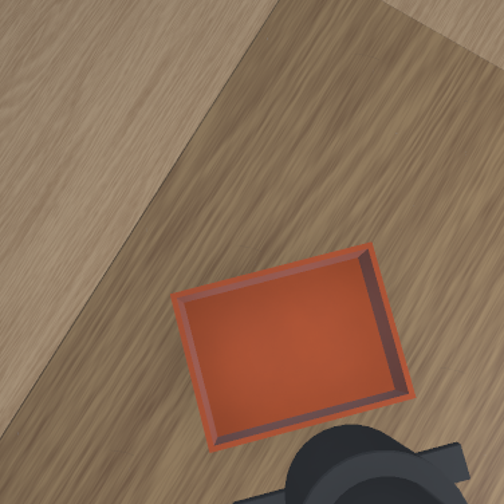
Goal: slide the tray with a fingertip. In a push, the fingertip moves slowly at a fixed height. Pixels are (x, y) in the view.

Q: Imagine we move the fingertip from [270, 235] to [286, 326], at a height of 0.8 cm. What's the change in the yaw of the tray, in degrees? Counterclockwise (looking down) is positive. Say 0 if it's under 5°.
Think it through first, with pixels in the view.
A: In the view, it goes mostly down.
The center of mass is at [289, 345].
The push's line passes through the center of mass.
Pushing down, through the center of mass, slides it with almost no turn.
Answer: 0
